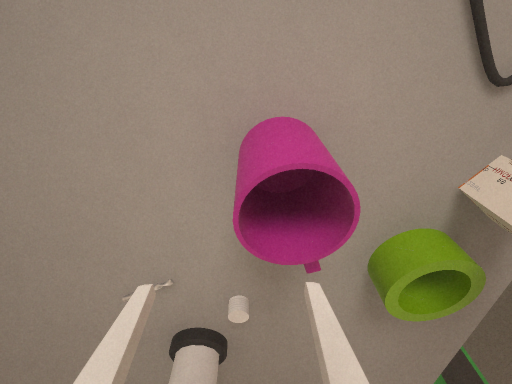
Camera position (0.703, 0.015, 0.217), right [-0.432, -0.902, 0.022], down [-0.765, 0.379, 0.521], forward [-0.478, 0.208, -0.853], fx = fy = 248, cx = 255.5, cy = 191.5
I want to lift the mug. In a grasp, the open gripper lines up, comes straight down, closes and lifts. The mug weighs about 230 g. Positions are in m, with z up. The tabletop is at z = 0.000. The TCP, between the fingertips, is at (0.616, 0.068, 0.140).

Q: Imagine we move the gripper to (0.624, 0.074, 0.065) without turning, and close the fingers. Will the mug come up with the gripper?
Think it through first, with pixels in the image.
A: Open fingertips: (174, 197) and (273, 196)
Their height above the table: 0.065 m
Way in: clear.
The fingers overlap it by 0.031 m from their tips.
Width at the pads: 0.003 m
Once gripped, the pads press on it head-on.
Weight: about 230 g
Center of mass: (287, 185), 0.040 m horizontally from the middle of where it's gripped
The pads can hold that.
Answer: Yes.
